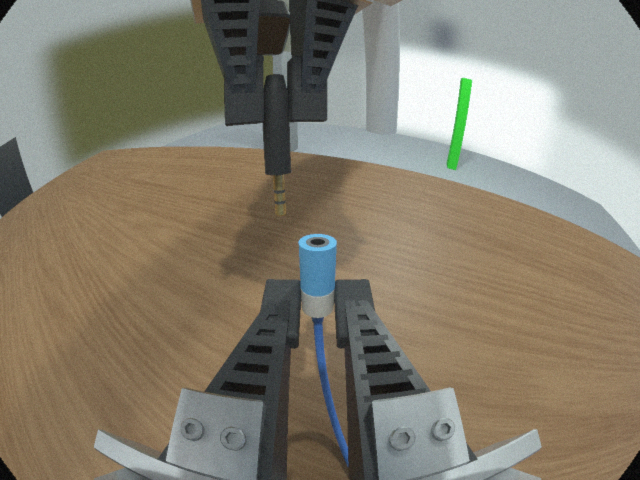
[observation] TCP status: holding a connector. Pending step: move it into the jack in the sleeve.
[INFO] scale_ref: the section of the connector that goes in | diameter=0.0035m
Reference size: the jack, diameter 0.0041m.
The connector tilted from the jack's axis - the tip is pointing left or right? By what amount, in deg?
Right, 1°

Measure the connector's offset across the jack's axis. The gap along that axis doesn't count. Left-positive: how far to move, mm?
-10.7 mm

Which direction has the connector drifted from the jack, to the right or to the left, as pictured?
It has drifted to the left.

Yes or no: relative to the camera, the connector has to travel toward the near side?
Yes

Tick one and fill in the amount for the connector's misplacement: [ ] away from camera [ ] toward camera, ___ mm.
Away from camera, 15.5 mm

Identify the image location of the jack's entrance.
(317, 241)

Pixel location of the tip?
(281, 215)

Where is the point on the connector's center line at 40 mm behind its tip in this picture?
(275, 89)

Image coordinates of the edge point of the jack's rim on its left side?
(310, 242)

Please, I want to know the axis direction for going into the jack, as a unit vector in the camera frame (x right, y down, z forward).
[0.00, 0.90, 0.44]

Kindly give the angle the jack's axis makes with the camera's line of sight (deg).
63°

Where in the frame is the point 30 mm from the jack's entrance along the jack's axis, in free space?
(317, 128)

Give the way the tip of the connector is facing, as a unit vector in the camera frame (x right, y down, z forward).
[0.01, 0.90, 0.44]

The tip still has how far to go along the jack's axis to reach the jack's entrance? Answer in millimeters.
2.6 mm

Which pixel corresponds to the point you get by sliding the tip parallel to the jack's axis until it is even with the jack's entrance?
(281, 222)
